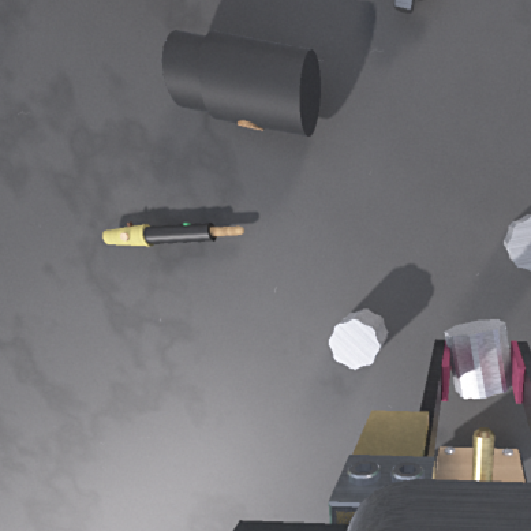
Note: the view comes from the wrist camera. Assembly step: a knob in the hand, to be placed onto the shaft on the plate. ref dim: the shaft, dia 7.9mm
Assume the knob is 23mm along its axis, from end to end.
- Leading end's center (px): (485, 387)
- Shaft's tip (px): (484, 429)
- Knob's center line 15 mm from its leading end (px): (478, 349)
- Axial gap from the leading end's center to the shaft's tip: 13.6 mm
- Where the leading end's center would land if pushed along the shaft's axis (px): (483, 421)
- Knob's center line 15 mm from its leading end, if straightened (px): (486, 348)
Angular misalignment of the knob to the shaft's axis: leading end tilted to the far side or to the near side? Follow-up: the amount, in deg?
0°
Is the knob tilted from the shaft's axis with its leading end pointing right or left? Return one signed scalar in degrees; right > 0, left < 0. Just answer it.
+11
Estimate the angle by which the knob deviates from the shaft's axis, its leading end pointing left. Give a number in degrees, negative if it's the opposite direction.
-11
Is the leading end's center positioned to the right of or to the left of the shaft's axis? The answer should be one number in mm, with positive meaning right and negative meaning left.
-0.4
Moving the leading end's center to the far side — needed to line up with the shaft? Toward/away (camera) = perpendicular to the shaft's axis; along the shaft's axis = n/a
No
